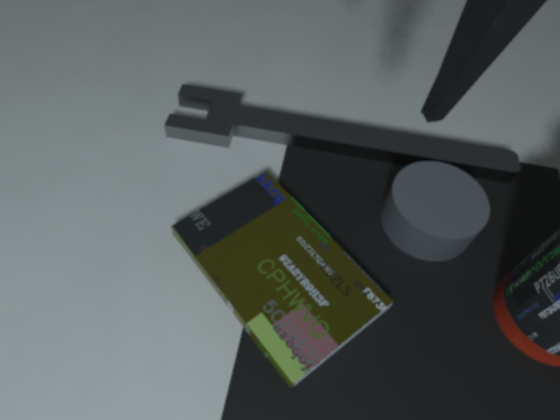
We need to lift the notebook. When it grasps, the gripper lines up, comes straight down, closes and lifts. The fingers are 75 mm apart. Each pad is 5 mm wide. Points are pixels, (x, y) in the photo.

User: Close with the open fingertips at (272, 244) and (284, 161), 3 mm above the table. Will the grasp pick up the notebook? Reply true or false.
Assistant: false
